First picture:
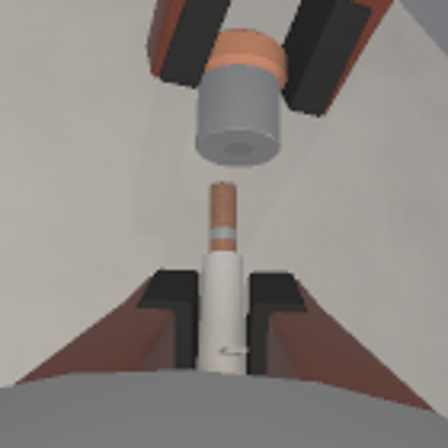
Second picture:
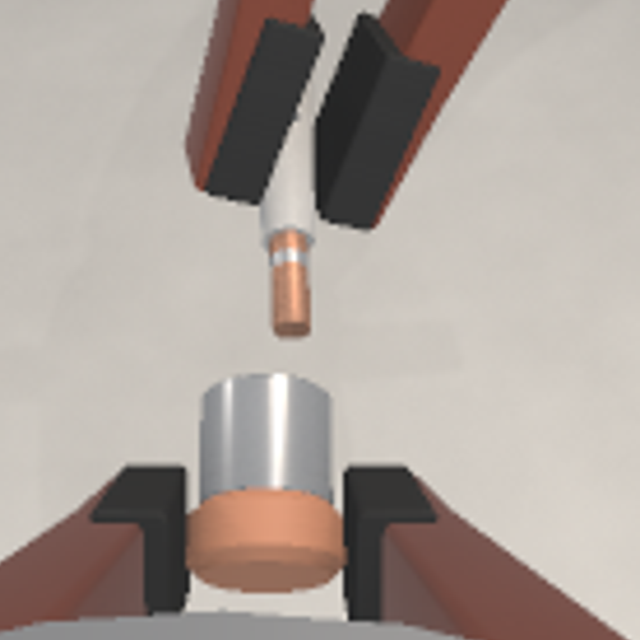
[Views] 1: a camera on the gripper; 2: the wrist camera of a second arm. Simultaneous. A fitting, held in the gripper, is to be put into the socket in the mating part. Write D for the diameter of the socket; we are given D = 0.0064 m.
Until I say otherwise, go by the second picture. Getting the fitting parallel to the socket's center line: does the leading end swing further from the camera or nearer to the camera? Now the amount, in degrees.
Further, 2°
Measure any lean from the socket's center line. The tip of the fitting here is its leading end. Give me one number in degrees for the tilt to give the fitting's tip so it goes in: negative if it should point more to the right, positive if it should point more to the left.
+2°
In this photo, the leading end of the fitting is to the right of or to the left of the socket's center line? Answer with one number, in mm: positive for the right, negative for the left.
3.9
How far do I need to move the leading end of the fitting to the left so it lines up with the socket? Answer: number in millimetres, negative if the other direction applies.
3.9
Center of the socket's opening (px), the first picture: x=238, y=149
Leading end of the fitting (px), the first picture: x=223, y=186
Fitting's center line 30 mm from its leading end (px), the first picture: x=222, y=324
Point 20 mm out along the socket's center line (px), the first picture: x=236, y=232
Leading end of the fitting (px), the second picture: x=292, y=330
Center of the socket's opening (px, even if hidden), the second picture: x=266, y=399
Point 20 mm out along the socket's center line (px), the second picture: x=266, y=279
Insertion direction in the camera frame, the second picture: [0.00, 0.91, -0.41]
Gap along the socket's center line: 10.5 mm
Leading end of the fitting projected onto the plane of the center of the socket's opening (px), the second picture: x=292, y=395
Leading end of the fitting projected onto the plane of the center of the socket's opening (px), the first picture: x=224, y=143
